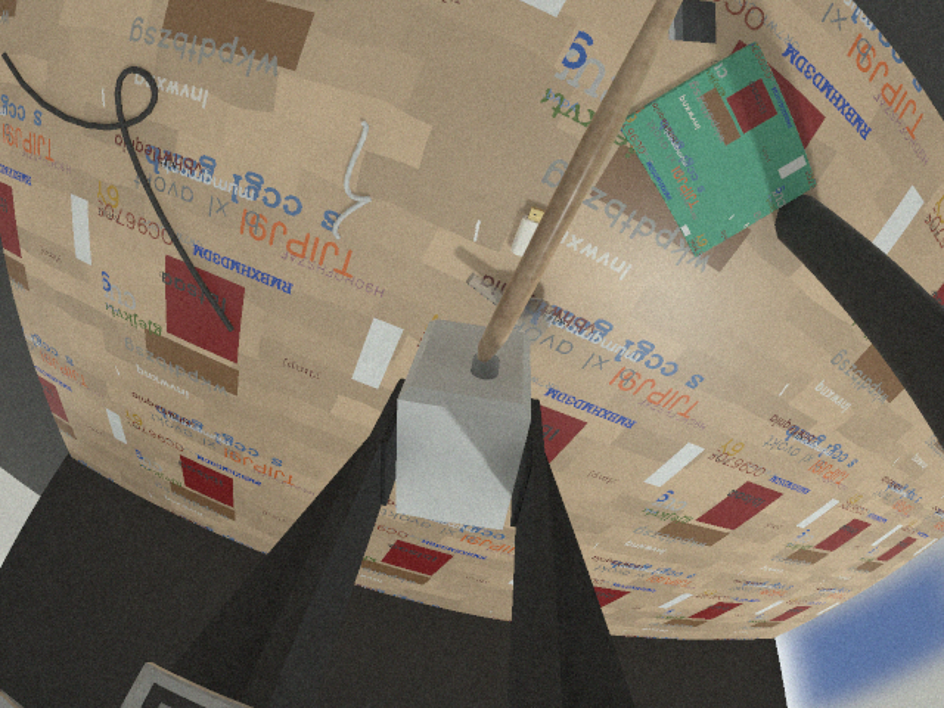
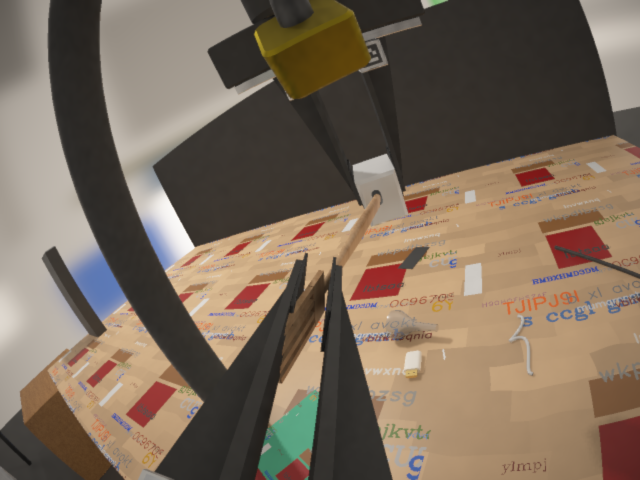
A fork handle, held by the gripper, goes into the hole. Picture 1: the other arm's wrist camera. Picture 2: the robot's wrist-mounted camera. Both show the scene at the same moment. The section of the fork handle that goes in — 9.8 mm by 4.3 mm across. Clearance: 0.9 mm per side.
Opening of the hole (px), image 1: (485, 365)
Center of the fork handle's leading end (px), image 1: (486, 354)
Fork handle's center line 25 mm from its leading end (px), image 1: (533, 265)
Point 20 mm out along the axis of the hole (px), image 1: (497, 284)
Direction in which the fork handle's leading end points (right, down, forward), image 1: [-0.35, 0.70, 0.63]
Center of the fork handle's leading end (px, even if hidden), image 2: (378, 199)
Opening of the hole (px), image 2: (377, 197)
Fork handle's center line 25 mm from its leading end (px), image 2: (369, 213)
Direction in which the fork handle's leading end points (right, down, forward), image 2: [0.36, -0.43, 0.83]
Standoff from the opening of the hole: 3 mm
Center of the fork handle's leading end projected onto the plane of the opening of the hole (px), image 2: (377, 197)
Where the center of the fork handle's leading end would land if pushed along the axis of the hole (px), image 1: (484, 364)

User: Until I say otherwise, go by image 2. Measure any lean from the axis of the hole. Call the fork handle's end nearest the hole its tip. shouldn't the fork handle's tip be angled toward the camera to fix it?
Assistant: yes

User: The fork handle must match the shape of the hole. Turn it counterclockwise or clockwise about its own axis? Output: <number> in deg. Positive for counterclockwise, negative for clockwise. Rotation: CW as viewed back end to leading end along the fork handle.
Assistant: 20

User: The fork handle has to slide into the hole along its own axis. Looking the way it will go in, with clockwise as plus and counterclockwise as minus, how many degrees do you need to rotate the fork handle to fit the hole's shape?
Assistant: -20°
